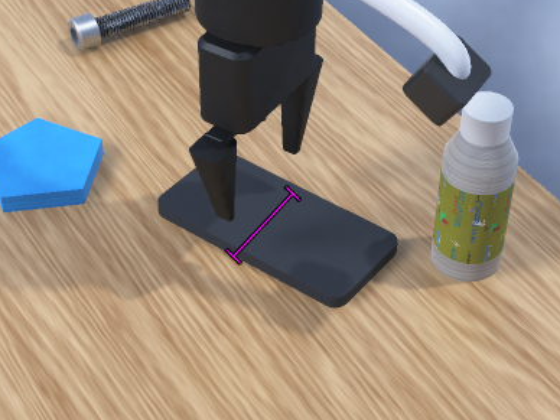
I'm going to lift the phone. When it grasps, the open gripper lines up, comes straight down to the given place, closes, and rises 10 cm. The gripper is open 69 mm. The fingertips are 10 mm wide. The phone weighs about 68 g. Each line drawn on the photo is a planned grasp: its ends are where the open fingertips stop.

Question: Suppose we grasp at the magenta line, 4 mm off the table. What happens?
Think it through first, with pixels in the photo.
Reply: Open fingertips: (233, 256) and (292, 193)
Way in: a finger hits the phone at (297, 191).
Answer: A finger hits the phone on the way in.
